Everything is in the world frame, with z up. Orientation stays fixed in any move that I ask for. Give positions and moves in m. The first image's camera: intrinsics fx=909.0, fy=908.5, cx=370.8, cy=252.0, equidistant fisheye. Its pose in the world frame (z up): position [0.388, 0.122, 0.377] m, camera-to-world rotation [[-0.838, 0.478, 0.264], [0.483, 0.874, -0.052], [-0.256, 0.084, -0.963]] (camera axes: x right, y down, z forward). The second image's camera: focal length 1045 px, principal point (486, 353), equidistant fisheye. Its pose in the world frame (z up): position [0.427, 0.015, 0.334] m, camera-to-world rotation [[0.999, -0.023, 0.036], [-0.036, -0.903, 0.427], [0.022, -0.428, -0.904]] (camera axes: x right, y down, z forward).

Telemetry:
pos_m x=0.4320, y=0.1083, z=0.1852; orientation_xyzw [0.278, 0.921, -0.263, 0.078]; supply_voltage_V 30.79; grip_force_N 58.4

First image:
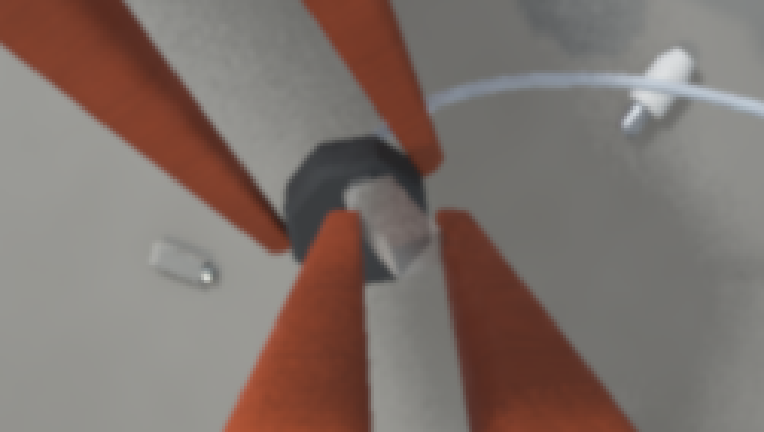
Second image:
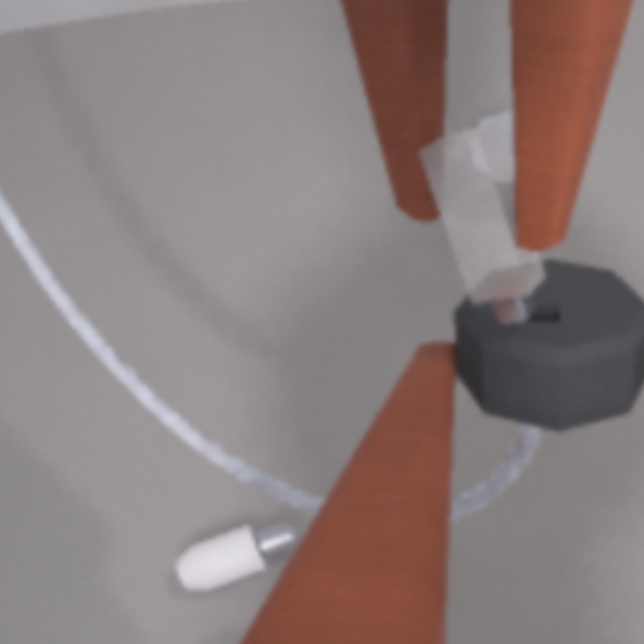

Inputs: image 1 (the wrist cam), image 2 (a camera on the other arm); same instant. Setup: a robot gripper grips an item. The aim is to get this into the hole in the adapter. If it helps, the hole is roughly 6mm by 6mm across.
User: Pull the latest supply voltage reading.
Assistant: 30.79 V
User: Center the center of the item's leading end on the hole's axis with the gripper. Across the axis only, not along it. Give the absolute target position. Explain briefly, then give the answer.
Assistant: Now at x=0.4320, y=0.1083, z=0.1852
Move by x=0.0049, y=0.0058, z=-0.0035
x: 0.4320 + 0.0049 = 0.4369
y: 0.1083 + 0.0058 = 0.1141
z: 0.1852 - 0.0035 = 0.1817
=> x=0.4369, y=0.1141, z=0.1817
